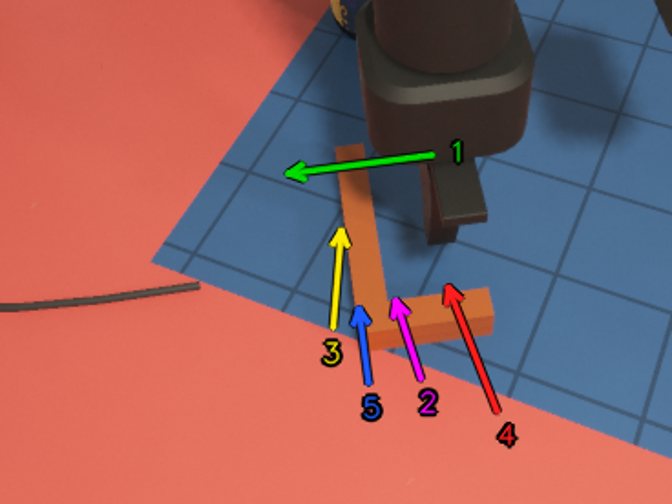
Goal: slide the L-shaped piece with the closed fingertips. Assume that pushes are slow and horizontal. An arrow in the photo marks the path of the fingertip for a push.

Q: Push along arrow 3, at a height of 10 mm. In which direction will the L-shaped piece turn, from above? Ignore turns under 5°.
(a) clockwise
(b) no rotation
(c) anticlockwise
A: b
